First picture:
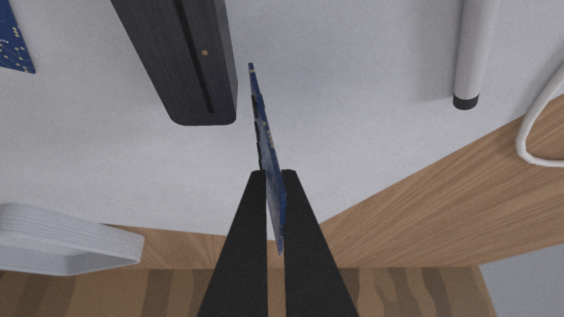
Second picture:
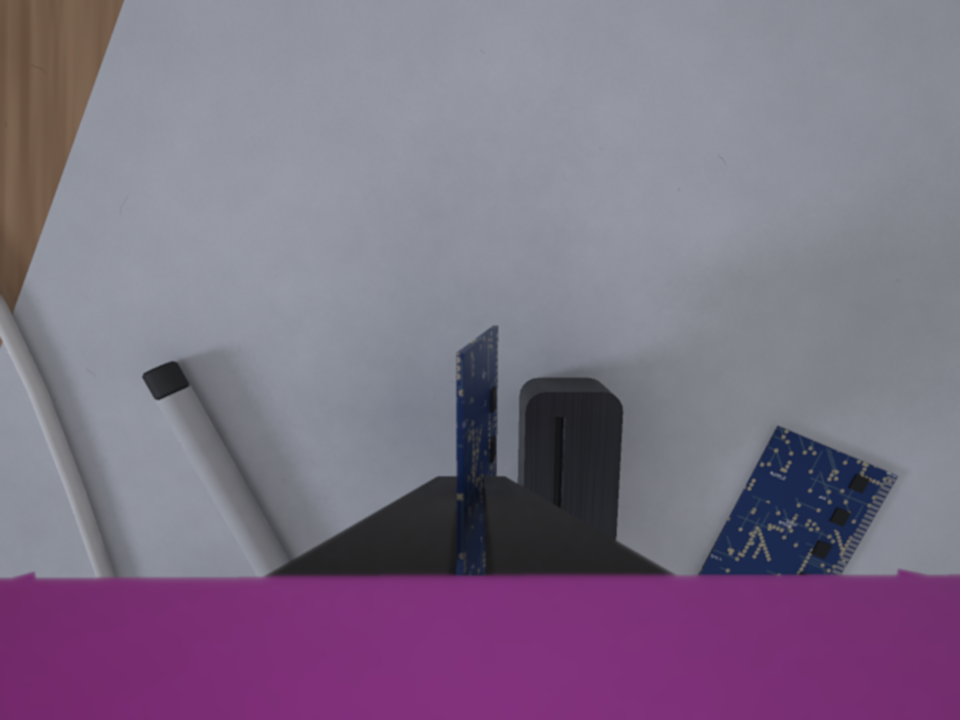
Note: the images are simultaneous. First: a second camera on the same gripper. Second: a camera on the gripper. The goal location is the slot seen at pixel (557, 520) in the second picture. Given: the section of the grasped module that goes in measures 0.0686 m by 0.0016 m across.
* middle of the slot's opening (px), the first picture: (192, 52)
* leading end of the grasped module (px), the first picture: (256, 124)
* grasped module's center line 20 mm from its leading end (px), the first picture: (265, 163)
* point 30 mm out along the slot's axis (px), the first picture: (180, 117)
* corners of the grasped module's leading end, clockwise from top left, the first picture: (248, 65), (252, 65), (261, 162), (258, 162)
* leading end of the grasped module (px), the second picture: (494, 440)
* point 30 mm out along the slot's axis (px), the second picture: (574, 573)
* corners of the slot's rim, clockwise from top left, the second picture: (556, 420), (564, 420), (557, 614), (550, 614)
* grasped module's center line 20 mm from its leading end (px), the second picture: (483, 464)
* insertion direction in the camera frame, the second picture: [-0.01, -0.17, 0.98]
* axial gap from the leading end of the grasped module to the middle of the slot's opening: 9.8 mm
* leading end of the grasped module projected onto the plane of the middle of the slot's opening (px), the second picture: (493, 430)
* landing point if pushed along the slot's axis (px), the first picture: (256, 107)

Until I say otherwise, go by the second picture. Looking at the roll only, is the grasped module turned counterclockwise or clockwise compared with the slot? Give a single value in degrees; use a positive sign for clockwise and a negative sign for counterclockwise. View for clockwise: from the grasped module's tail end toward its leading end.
0

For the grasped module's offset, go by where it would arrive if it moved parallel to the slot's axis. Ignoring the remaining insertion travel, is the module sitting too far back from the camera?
No.

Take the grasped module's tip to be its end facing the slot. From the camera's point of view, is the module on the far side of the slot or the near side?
The near side

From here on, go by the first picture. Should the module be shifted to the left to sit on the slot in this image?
Yes

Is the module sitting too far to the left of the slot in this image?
No
